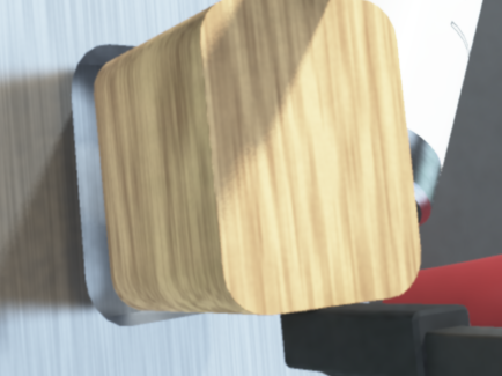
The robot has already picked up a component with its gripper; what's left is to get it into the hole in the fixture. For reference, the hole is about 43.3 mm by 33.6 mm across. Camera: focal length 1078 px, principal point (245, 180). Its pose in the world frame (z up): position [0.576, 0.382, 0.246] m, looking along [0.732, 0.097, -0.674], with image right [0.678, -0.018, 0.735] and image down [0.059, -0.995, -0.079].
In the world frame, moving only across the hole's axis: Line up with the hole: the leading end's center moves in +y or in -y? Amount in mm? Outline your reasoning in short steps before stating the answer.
Move down in the image ≈ 0.1 mm, along [0.14, -0.99, 0.00]
Move away from the camera ≈ 2.9 mm, along [0.99, 0.14, 0.00]
y: 0.1 × -0.99 + 2.9 × 0.14 = 0.3 mm
Final answer: +y, 0.3 mm
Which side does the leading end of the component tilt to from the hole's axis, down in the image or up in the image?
Down
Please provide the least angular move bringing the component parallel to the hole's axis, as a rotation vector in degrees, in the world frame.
[0, 20, 0]
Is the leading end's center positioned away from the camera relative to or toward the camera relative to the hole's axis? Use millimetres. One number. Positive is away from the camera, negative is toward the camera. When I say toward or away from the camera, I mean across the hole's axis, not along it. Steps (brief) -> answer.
Leading end at (189, 179), hole at (161, 182)
Gap along the axis ≈ 9.2 mm
Pushed straight in, it lands at (148, 183)
Its miss has a component of 13.3 px toward the camera
Scale that way ≈ 4.66 px/mm
Offset = 13.3 / 4.66 = 2.9 mm
Final answer: -2.9
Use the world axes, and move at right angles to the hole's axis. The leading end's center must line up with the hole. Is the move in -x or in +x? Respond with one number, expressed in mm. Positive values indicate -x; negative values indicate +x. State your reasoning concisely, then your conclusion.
Move down in the image ≈ 0.1 mm, along [0.14, -0.99, 0.00]
Move away from the camera ≈ 2.9 mm, along [0.99, 0.14, 0.00]
x: 0.1 × 0.14 + 2.9 × 0.99 = 2.9 mm
Final answer: -2.9
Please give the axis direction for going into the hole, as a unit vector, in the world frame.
[0.00, 0.00, -1.00]
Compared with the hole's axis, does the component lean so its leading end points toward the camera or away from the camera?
Away
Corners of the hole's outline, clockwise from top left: (67, 40), (223, 52), (244, 306), (89, 333)
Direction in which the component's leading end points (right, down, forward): [-0.46, 0.09, 0.88]
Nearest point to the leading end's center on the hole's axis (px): (203, 177)
